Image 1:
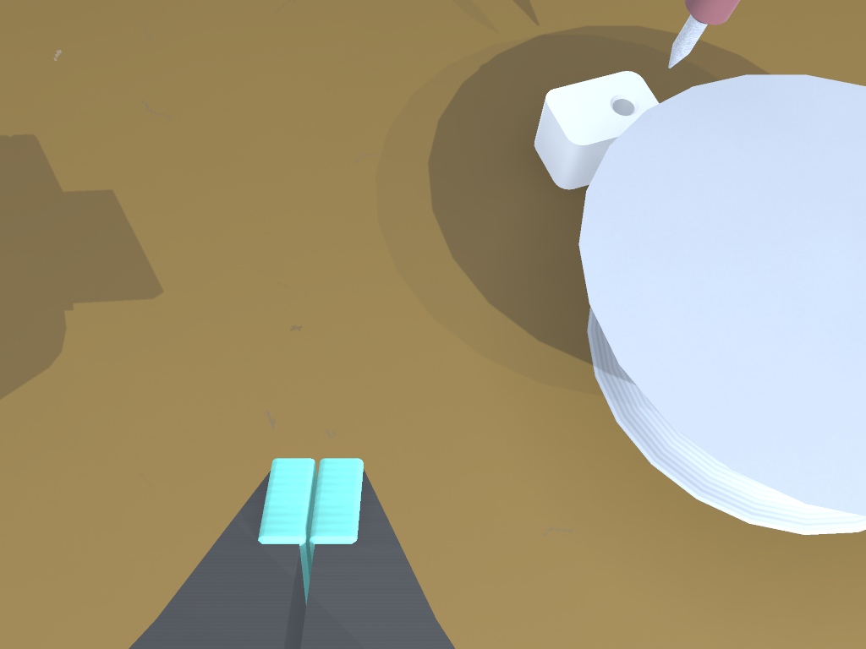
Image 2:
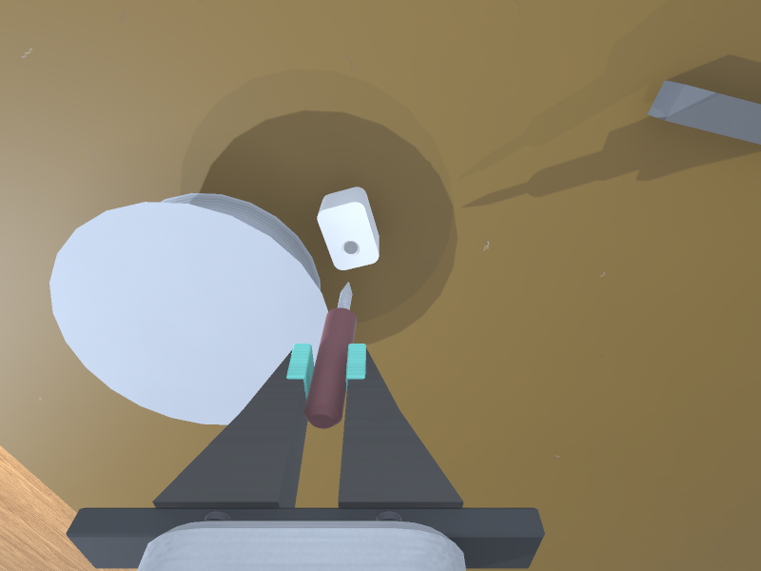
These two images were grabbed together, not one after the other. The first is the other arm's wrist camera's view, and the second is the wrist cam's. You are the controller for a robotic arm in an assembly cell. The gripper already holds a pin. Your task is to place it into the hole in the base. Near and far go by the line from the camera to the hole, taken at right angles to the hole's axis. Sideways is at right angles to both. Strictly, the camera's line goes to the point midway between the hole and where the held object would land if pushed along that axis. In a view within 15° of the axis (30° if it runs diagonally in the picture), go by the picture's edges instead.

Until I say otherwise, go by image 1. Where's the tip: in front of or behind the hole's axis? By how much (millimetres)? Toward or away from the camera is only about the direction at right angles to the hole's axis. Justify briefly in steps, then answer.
Image 1: tip at (669, 67), hole at (624, 104)
Image 2: tip at (348, 282), hole at (350, 248)
Let g be the gap along the axis, d the offset away from image 1's camera, and s the offset to the right in image 1
s ≈ 7.4 mm
In image 1 it looks 11.8 mm out along the axis: 0.71 g + 0.71 d - 0.01 s = 11.8
In image 2 it looks 0.9 mm across the axis (right is positive): 0.95 d - 0.32 s = 0.9
Solving: g = 13.3 mm, d = 3.4 mm
=> 3.4 mm behind

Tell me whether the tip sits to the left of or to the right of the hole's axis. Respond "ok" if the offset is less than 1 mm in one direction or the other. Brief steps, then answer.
Tip at (669, 67), hole at (624, 104)
Gap along the axis ≈ 13.4 mm
Pushed straight in, it lands at (655, 104)
Its miss has a component of 28.8 px to the right
Scale that way ≈ 3.92 px/mm
Offset = 28.8 / 3.92 = 7.3 mm
=> Right

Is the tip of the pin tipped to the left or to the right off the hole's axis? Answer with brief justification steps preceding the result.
Tip at (669, 67)
20 mm back along its center line: (705, 8)
If it were straight, that would be at (693, 4)
The difference has a component of 12.8 px to the right
At about 4.4 px/mm, that's 12.8 / 4.4 = 2.9 mm
Its tail end leans asin(2.9 / 20) = 8° that way, so its tip points to the left
=> Left
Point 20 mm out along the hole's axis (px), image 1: (644, 47)
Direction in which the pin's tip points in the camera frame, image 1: [-0.22, 0.45, 0.86]
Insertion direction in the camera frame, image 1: [-0.08, 0.51, 0.86]
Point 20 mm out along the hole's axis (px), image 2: (347, 273)
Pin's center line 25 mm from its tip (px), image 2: (339, 327)
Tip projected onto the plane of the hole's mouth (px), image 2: (350, 266)

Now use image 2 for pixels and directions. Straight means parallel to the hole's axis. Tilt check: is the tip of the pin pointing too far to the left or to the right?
right

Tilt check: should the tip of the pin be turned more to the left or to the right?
left
